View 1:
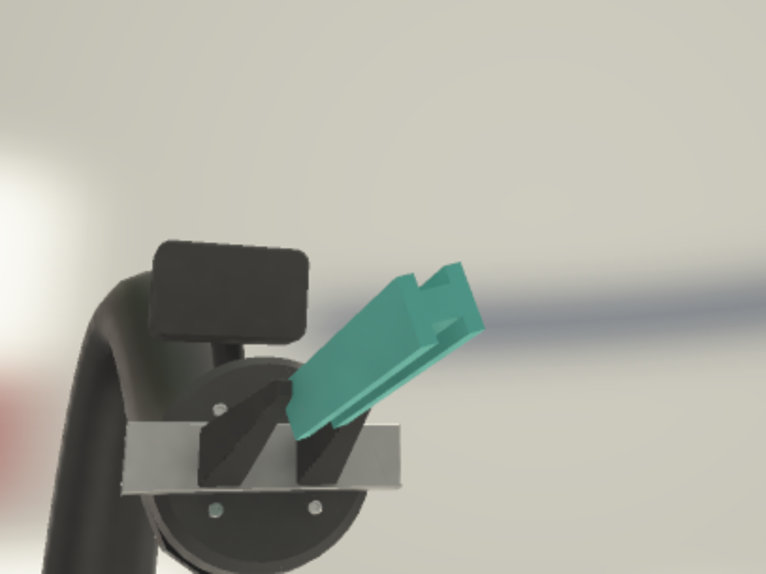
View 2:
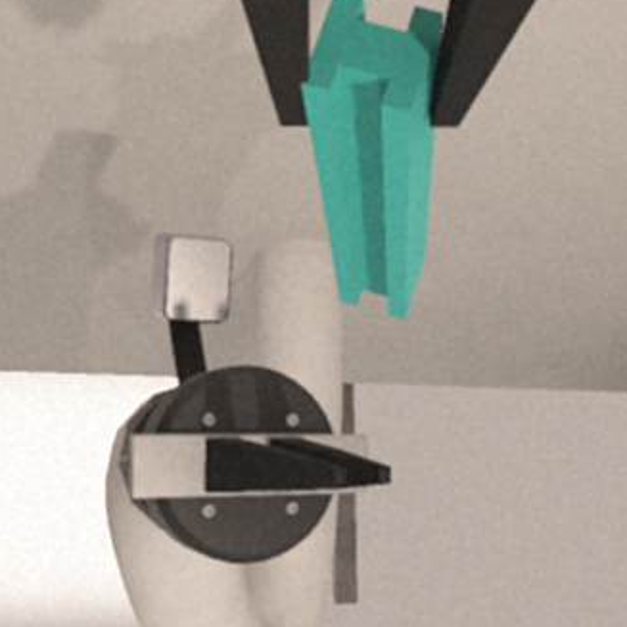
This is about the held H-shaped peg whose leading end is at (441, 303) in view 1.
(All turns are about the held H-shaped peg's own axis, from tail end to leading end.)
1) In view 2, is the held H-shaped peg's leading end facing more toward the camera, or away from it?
Away
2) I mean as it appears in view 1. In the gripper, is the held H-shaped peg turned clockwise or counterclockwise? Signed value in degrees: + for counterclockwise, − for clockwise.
19
